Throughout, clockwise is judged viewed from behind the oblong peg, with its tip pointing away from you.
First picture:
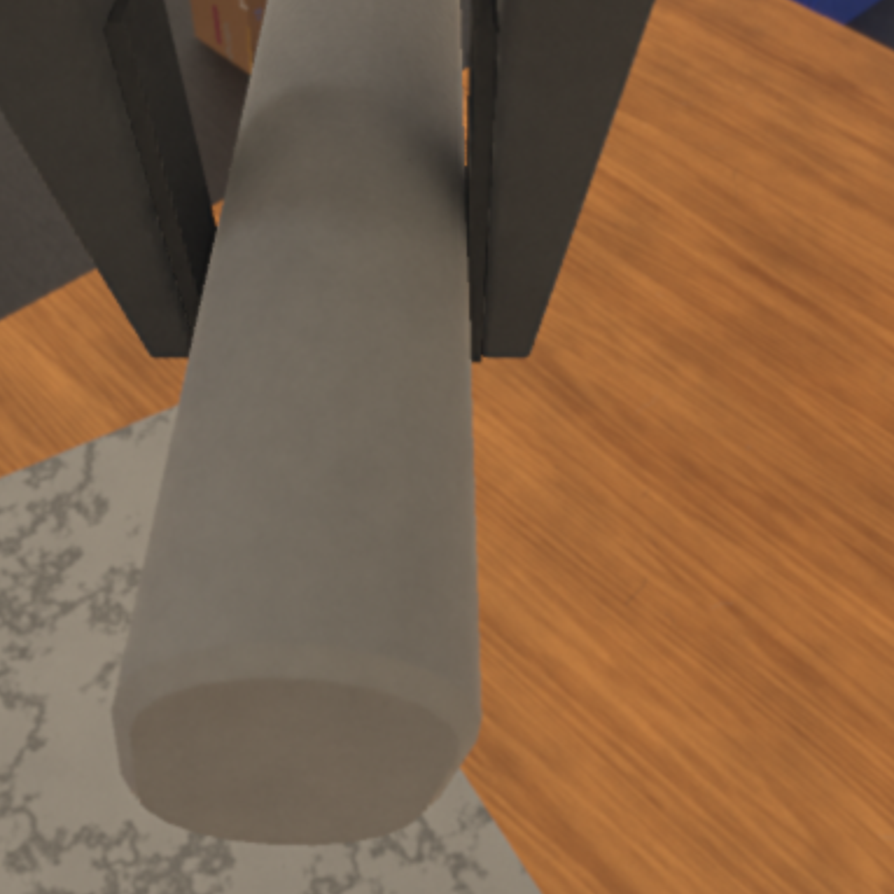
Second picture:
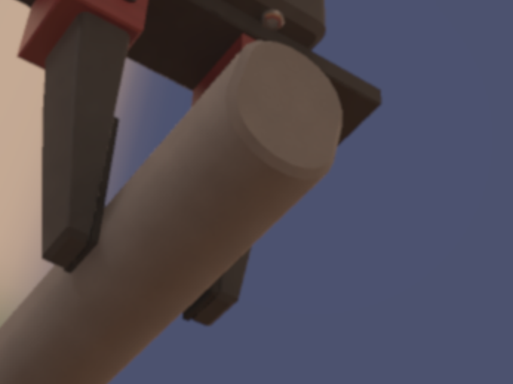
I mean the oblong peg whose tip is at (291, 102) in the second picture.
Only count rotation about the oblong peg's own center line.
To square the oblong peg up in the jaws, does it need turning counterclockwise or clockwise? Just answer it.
Clockwise
